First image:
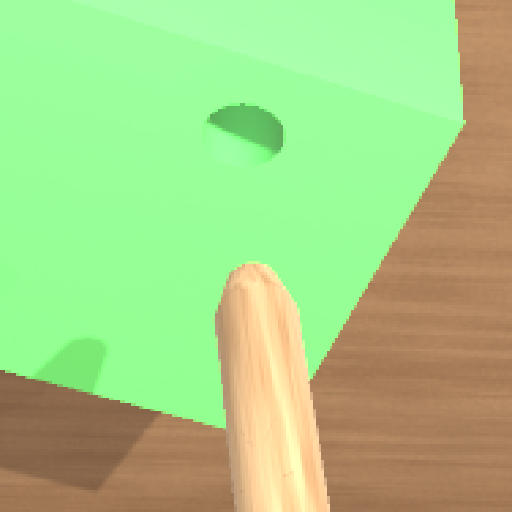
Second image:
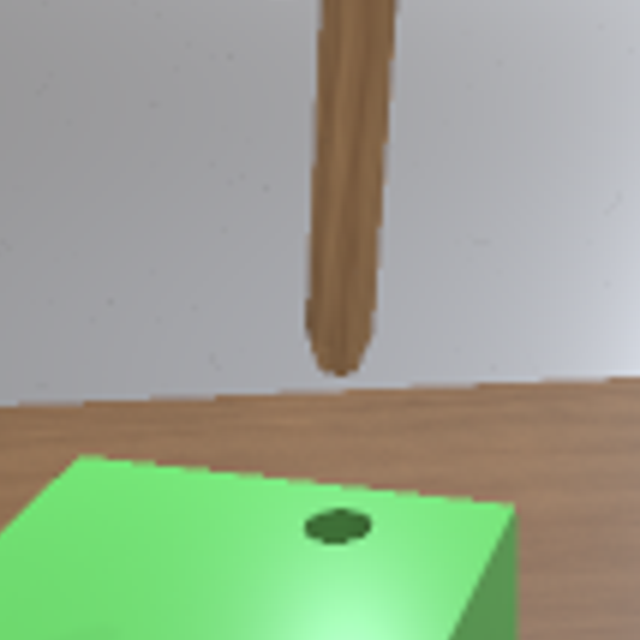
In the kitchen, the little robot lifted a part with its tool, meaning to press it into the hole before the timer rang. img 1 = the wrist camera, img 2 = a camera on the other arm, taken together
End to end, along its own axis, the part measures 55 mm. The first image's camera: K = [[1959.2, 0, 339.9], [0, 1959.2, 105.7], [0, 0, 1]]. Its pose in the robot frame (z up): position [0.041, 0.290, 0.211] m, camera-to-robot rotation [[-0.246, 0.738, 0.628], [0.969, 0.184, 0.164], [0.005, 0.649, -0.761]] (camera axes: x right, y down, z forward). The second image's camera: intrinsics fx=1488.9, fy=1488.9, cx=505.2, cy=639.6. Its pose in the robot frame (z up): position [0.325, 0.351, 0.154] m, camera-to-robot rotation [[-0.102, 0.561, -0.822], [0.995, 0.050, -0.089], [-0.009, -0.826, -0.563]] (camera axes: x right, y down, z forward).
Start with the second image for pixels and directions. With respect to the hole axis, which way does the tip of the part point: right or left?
left

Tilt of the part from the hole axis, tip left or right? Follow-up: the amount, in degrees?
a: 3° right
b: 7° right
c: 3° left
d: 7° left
d

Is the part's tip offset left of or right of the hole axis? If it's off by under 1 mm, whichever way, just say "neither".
right

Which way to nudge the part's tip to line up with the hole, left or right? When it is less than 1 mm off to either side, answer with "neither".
left
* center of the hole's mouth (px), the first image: (242, 136)
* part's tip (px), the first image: (251, 281)
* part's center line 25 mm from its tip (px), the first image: (280, 494)
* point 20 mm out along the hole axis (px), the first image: (235, 277)
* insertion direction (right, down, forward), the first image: [-0.01, -0.65, 0.76]
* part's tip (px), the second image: (337, 367)
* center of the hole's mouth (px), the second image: (338, 526)
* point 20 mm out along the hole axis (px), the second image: (325, 374)
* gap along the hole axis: 20.7 mm
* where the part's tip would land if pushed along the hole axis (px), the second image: (349, 524)
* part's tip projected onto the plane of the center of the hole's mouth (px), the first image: (257, 133)
